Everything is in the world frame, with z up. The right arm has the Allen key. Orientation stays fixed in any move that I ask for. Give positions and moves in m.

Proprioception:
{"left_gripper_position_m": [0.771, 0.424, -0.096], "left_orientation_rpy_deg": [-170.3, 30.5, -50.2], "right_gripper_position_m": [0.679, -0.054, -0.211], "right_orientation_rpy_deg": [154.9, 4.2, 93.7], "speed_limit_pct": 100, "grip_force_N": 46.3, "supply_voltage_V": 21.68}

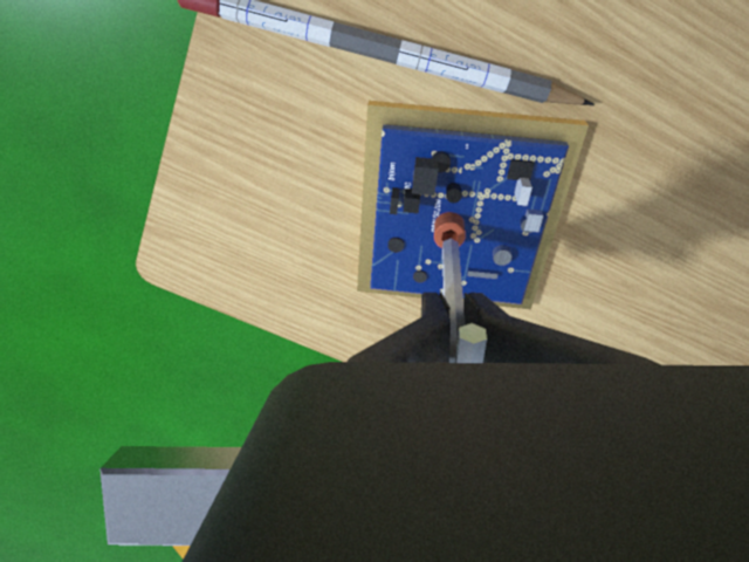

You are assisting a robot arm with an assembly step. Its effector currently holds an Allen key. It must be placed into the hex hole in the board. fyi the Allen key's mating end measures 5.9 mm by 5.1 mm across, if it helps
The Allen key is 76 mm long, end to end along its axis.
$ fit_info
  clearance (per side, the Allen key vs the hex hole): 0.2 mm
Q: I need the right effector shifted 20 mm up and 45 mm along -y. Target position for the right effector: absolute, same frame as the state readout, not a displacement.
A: [0.679, -0.099, -0.191]
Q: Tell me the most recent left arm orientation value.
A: [-170.3, 30.5, -50.2]
